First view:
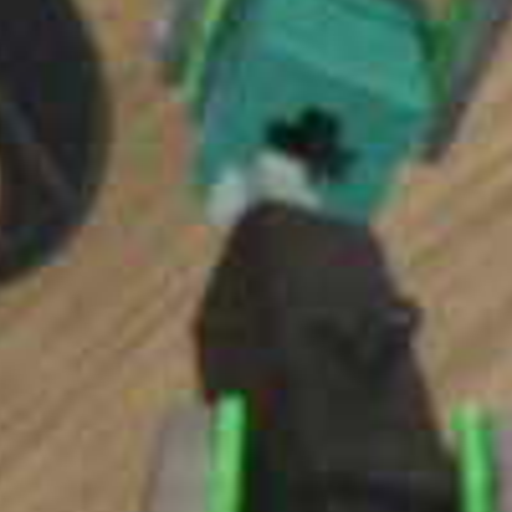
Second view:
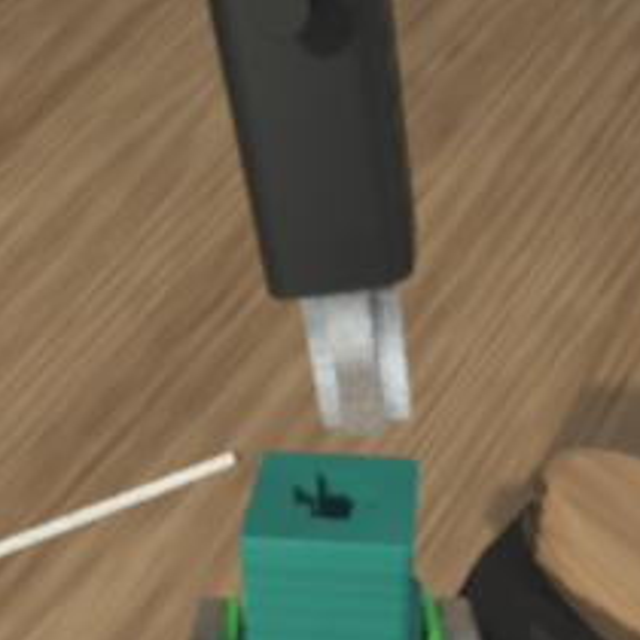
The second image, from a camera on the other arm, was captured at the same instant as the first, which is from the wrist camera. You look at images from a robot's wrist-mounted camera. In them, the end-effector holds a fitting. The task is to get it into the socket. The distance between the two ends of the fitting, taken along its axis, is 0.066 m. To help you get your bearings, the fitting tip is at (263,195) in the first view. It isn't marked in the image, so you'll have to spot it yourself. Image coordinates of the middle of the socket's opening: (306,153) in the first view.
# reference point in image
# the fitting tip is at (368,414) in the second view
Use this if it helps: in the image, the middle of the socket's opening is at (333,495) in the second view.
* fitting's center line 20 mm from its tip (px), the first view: (290,313)
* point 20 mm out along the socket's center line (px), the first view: (302,249)
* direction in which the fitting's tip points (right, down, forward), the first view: [-0.14, -0.64, 0.76]
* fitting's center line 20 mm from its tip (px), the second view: (338,220)
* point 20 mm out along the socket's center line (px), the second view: (333,318)
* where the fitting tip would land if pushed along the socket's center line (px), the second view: (366,487)
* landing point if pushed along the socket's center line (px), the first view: (266,154)
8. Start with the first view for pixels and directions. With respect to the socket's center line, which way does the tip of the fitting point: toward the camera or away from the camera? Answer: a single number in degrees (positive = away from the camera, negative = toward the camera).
-3.1
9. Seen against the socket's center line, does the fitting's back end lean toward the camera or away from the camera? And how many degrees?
3.1° away
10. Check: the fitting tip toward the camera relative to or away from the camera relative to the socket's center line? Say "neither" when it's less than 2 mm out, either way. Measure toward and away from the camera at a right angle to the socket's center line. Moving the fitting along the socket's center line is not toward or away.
neither
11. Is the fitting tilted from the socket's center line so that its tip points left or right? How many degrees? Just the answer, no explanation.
8.9° left
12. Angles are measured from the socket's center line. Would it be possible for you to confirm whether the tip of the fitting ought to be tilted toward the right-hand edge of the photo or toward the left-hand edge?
It ought to be tilted toward the right-hand edge.
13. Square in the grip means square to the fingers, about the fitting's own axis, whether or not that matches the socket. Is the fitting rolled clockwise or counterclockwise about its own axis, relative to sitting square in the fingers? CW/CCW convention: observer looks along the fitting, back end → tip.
clockwise
